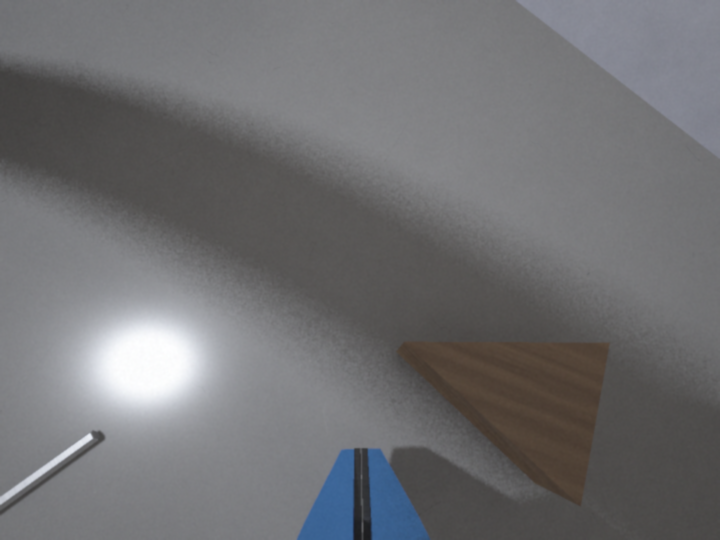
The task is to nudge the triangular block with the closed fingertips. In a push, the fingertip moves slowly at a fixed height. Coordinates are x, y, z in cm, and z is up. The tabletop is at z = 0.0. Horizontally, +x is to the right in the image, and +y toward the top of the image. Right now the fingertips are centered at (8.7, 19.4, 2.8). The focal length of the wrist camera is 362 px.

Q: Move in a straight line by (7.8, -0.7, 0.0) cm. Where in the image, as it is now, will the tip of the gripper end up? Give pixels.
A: (589, 482)

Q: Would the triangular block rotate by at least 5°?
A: Yes.

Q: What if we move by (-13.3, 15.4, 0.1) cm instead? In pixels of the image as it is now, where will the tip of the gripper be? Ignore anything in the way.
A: (88, 105)

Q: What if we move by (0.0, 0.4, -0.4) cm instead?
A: (361, 444)

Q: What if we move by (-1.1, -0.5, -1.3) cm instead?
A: (330, 469)
